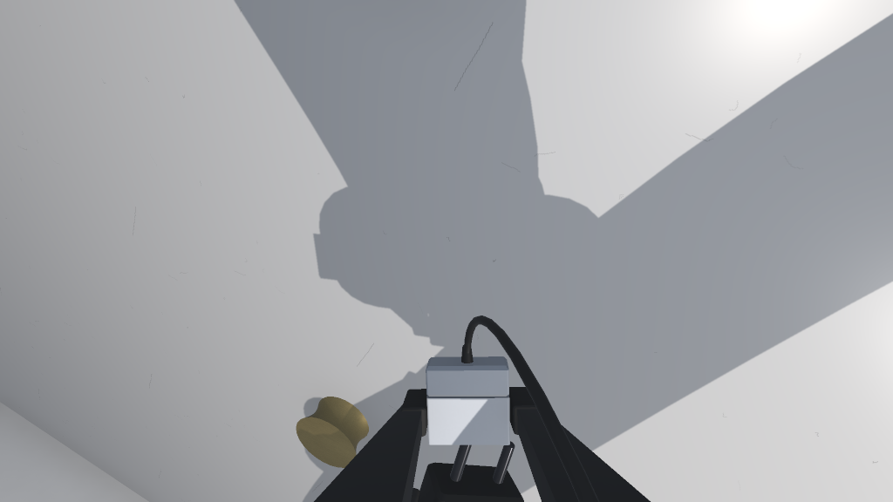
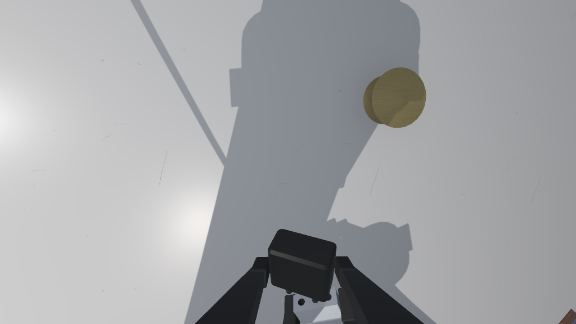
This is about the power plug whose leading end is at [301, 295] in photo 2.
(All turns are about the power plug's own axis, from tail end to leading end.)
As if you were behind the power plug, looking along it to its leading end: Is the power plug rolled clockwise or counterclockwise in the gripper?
clockwise
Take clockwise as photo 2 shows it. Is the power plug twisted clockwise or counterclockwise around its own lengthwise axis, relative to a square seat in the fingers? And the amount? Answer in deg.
clockwise, 20°
